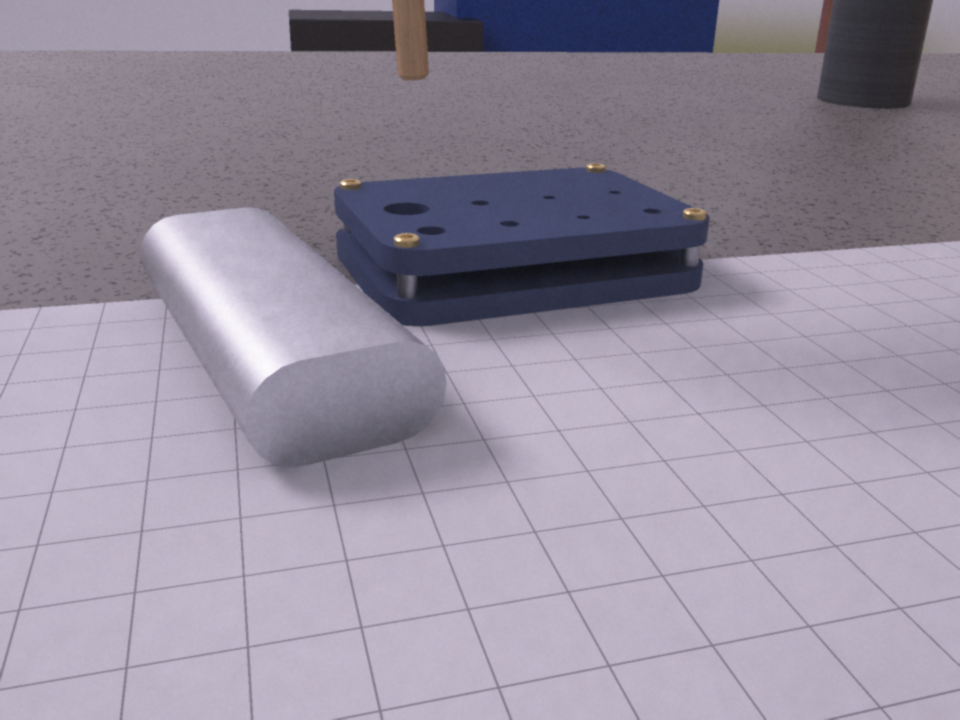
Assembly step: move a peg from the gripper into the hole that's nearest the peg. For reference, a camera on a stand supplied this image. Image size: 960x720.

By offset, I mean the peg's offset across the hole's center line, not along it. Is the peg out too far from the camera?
No

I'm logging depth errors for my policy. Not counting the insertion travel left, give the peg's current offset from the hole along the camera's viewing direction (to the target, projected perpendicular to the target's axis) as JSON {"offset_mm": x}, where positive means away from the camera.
{"offset_mm": -3.4}

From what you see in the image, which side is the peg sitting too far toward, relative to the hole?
The left

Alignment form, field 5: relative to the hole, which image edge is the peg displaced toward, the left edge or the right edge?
Left edge

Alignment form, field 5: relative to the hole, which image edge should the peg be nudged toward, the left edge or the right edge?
Right edge

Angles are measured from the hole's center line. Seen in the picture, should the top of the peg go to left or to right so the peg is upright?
right
